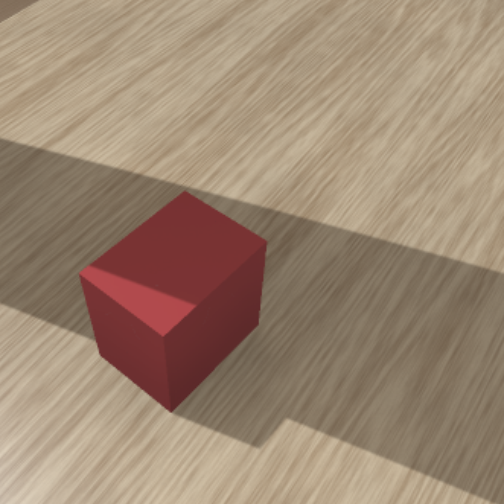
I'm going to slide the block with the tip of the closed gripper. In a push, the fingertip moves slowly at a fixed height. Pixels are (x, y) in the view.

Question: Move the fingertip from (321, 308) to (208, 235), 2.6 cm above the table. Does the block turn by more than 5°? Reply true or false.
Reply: true

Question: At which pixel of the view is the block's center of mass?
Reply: (178, 301)

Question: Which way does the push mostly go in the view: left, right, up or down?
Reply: left
